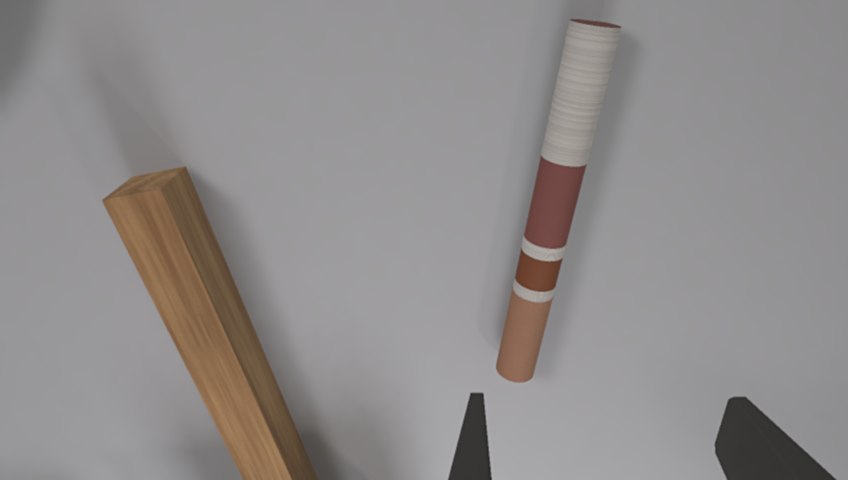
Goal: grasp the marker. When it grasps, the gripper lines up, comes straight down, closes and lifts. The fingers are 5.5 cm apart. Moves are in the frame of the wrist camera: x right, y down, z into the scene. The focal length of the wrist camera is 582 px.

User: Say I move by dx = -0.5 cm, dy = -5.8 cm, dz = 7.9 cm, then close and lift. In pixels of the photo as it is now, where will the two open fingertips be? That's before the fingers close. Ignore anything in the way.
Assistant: [448, 194] and [599, 195]

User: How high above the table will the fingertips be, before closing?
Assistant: 0.4 cm

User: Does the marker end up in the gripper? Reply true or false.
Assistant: true
